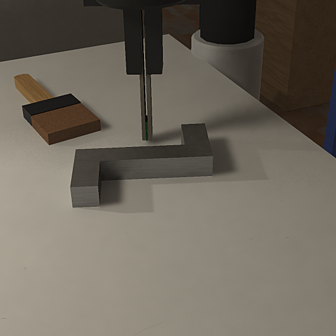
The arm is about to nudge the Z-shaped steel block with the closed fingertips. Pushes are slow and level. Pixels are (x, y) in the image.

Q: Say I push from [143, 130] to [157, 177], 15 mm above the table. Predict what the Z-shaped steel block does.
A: It slides, and turns clockwise by about 25° (seen from above).
